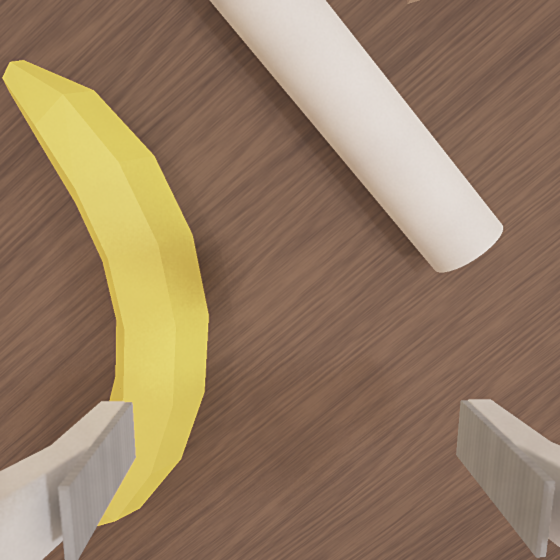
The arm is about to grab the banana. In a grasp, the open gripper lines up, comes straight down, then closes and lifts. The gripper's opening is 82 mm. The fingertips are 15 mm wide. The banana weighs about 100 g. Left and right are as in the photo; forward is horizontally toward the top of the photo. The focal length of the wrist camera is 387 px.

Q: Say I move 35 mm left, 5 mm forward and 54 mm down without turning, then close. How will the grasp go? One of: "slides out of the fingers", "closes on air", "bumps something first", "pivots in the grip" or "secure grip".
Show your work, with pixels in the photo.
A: Open fingertips: (91, 343) and (304, 342)
Their height above the table: 7 mm
Way in: clear.
The fingers overlap it by 22 mm from their tips.
Width at the pads: 33 mm
Once gripped, the pads press on it head-on.
Weight: about 100 g
Center of mass: (133, 318), 16 mm horizontally from the middle of where it's gripped
The pads can hold that.
Answer: secure grip
